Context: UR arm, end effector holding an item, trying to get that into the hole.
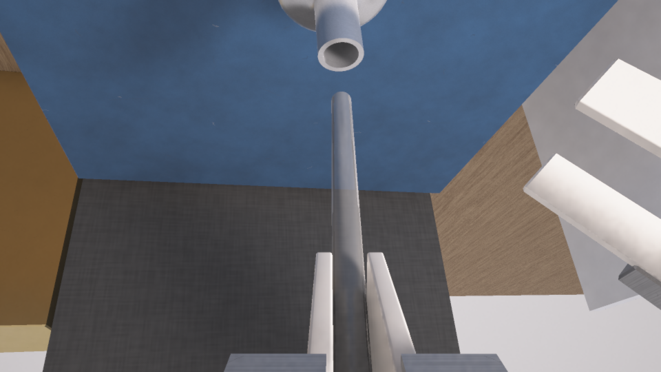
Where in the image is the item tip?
(341, 100)
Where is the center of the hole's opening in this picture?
(340, 55)
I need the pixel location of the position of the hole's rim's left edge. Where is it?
(323, 57)
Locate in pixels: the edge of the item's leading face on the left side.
(331, 101)
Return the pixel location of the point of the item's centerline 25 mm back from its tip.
(342, 128)
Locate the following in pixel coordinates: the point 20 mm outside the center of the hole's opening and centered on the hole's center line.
(344, 91)
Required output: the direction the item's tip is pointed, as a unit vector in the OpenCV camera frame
[0.00, -0.61, 0.79]
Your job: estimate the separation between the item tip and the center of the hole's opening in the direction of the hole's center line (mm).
10.9
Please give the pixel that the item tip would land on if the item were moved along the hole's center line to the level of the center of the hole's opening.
(339, 81)
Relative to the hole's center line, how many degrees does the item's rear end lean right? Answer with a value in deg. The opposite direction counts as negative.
-1
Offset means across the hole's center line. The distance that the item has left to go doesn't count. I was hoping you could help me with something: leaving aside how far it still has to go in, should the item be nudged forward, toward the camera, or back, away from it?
forward
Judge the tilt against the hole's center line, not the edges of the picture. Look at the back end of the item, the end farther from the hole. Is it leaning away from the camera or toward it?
Toward it
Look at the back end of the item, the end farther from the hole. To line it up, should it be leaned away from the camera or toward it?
Away
